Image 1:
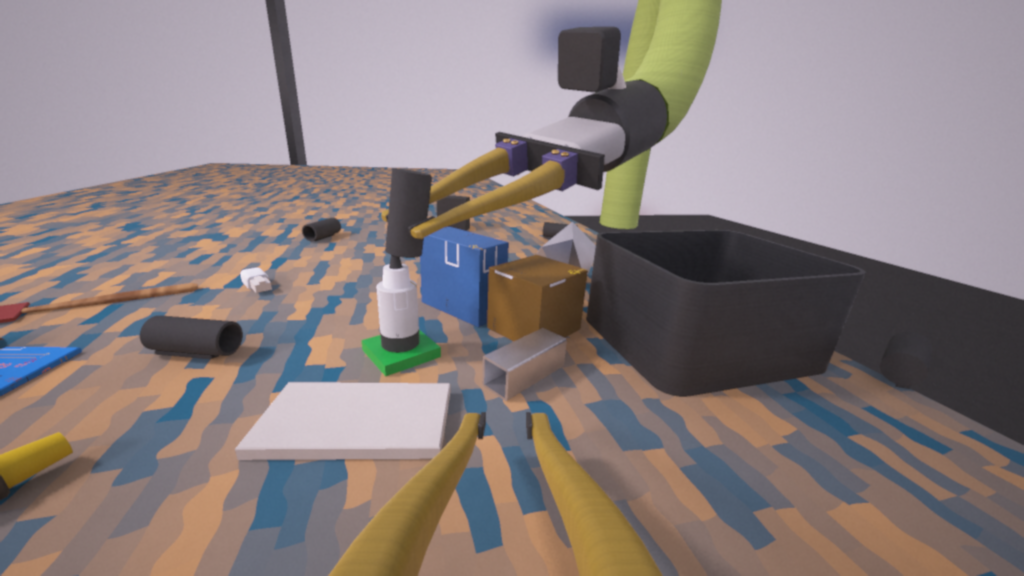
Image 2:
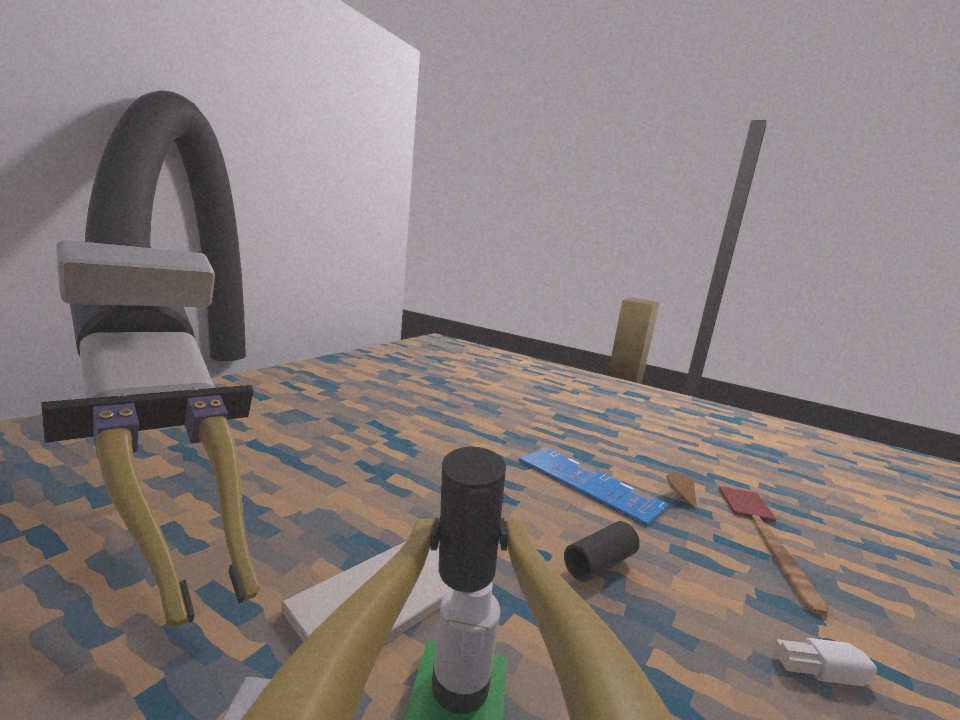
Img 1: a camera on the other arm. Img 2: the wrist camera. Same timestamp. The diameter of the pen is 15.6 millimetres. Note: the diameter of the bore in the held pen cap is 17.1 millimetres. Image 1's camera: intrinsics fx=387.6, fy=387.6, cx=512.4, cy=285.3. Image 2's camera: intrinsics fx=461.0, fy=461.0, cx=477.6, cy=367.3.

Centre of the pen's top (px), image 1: x=395, y=255
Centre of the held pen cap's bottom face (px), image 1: x=403, y=252
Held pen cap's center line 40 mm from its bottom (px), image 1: x=410, y=182
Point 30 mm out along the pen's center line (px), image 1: x=391, y=203
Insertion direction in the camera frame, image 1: [-0.05, 0.93, 0.36]
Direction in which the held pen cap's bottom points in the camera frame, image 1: [-0.18, 0.94, 0.30]
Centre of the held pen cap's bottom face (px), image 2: x=467, y=568
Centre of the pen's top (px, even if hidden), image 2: x=476, y=566
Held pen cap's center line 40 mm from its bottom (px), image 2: x=473, y=479
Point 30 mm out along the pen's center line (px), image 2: x=485, y=495
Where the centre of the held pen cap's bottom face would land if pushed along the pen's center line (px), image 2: x=466, y=572
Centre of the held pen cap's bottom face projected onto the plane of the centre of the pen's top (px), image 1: x=403, y=255
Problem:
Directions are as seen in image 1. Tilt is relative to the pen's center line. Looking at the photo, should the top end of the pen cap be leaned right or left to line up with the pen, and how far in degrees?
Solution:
Left, 8°
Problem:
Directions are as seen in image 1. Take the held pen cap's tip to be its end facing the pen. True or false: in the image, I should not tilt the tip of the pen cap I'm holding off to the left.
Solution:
True
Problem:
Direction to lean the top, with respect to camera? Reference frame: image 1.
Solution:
Toward the camera.
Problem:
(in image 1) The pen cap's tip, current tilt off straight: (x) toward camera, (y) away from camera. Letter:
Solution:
x
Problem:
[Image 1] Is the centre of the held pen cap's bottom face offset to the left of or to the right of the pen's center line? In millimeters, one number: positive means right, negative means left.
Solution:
4.9
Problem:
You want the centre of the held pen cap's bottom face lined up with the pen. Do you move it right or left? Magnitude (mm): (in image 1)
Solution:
Left, 4.9 mm
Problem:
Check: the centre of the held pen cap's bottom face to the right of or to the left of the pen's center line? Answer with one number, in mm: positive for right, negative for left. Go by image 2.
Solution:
-3.1
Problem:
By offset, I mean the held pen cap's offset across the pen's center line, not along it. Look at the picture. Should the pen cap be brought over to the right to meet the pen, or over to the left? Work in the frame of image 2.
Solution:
right
